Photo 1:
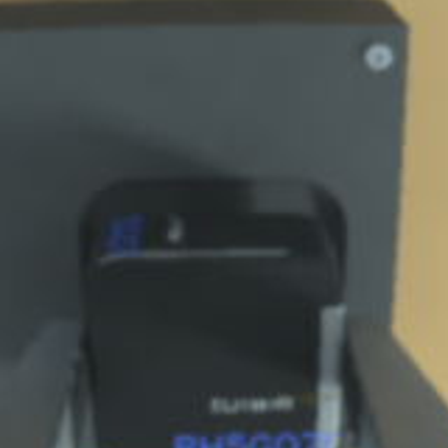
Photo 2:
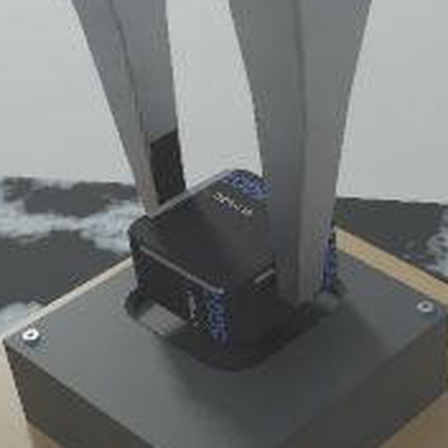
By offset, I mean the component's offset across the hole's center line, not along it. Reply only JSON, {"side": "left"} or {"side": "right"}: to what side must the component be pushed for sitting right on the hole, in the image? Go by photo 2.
{"side": "left"}
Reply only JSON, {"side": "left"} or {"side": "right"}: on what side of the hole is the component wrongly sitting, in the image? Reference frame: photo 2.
{"side": "right"}
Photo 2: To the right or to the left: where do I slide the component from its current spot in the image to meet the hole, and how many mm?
To the left, 1.1 mm
